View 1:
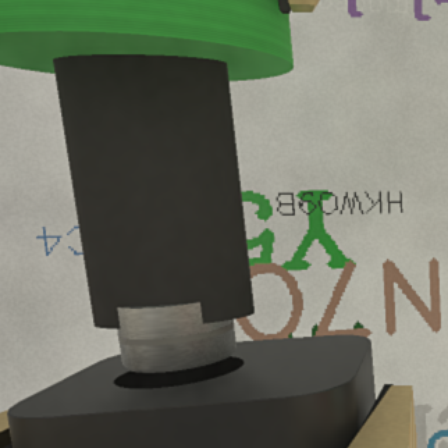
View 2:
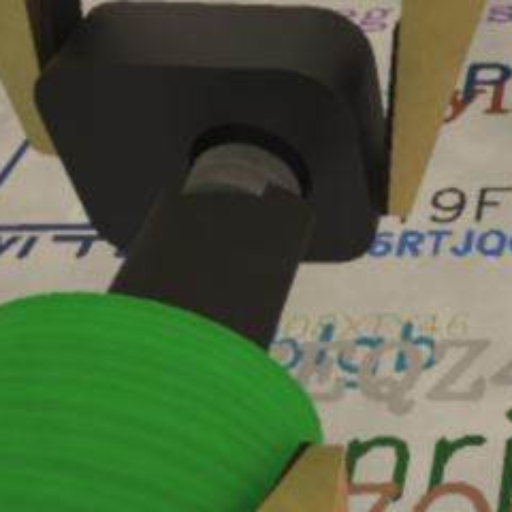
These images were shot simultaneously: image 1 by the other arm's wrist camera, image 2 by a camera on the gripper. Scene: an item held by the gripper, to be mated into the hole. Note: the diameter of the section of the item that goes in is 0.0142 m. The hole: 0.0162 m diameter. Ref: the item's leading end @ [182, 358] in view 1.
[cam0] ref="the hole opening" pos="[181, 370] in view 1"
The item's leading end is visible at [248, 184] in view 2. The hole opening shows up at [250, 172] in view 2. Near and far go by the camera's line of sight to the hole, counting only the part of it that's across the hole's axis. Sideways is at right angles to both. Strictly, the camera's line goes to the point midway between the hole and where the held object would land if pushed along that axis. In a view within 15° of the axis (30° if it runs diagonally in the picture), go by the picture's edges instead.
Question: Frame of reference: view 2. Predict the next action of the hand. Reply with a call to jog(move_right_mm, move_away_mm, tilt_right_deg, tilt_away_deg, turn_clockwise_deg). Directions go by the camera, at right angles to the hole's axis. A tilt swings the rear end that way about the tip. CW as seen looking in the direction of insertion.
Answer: jog(-0.4, -0.6, 1, 1, 0)
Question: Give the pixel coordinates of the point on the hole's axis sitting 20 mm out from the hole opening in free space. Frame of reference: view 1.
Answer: [164, 231]
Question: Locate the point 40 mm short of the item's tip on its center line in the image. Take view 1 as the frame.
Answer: [143, 68]
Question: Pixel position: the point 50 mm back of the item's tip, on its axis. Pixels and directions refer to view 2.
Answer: [111, 489]
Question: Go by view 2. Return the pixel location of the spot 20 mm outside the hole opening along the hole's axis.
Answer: [207, 272]
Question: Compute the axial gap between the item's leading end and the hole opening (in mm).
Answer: 1.7 mm
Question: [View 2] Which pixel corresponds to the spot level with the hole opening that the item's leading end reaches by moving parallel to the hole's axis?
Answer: [252, 176]
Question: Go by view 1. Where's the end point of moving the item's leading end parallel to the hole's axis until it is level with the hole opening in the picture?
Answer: [183, 369]
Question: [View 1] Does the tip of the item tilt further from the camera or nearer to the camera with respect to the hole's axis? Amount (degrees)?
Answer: Further, 1°
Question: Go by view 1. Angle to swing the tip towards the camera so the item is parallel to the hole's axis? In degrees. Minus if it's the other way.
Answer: 1
